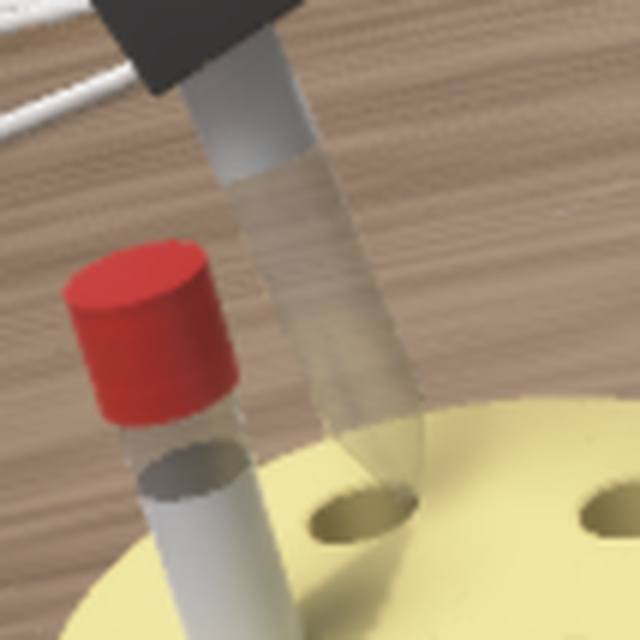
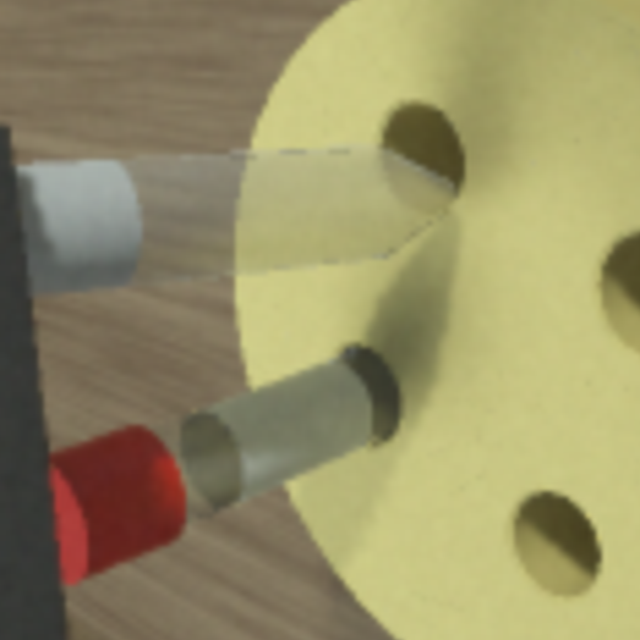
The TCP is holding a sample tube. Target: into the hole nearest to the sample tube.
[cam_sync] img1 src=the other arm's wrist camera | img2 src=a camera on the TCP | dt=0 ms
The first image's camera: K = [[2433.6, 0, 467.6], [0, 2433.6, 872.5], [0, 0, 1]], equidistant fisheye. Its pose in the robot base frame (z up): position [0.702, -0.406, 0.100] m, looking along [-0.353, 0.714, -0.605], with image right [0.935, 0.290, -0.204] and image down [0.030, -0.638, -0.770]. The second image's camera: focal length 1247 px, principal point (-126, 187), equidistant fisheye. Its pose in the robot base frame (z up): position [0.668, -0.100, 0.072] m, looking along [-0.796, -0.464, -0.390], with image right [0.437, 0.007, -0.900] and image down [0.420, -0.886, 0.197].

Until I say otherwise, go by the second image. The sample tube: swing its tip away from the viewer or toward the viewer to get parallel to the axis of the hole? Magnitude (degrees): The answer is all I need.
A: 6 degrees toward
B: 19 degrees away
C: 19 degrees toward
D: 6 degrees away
D
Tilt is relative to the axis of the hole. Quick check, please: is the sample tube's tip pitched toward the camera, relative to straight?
Yes
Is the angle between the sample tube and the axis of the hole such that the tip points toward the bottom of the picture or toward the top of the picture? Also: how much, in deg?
down, 9 degrees
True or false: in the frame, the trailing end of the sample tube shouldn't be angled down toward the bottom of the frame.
False
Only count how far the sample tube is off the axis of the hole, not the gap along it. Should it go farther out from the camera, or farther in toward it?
Farther out from the camera, 6 mm.
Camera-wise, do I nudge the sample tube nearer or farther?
farther
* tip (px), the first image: (410, 494)
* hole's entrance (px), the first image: (359, 511)
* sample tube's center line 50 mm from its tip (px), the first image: (256, 129)
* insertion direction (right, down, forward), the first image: [0.20, 0.77, 0.60]
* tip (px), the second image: (449, 195)
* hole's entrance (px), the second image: (418, 160)
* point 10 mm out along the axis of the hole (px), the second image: (365, 175)
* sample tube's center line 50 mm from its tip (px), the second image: (78, 226)
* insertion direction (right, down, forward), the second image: [0.90, -0.20, 0.39]
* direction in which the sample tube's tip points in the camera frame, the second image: [0.96, -0.06, 0.27]
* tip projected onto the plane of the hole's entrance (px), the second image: (462, 191)
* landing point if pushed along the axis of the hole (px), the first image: (415, 512)
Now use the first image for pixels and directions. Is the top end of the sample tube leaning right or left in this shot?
Left.
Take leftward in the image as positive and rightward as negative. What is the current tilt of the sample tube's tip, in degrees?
-8°
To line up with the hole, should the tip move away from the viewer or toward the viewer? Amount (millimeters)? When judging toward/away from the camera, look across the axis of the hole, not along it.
away, 4 mm
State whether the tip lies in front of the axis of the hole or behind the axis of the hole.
in front
